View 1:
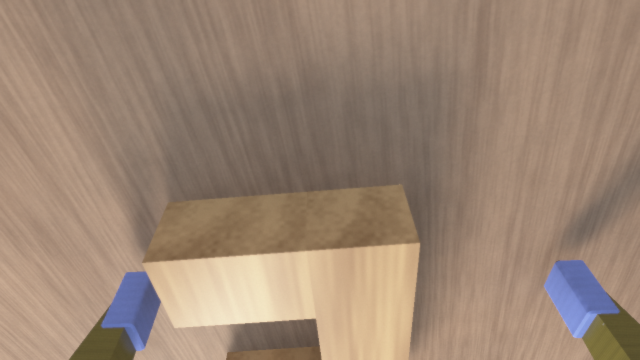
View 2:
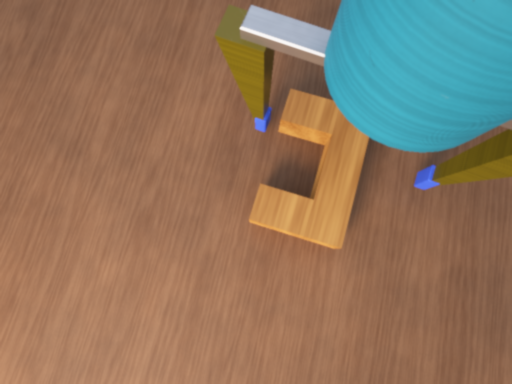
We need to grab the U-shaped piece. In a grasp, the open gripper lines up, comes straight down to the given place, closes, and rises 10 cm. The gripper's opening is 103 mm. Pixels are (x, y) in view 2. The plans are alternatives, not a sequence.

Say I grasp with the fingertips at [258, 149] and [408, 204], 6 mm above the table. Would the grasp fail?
No.

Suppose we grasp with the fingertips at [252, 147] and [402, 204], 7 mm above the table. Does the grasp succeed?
Yes

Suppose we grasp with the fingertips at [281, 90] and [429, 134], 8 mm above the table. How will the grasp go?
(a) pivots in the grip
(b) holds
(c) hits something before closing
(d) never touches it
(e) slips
e

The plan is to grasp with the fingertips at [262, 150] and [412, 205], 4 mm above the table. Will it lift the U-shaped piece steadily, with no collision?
Yes

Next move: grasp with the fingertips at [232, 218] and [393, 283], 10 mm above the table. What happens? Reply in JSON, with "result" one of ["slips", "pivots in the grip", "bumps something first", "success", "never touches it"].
{"result": "slips"}

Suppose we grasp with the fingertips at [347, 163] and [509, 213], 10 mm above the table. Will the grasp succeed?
No
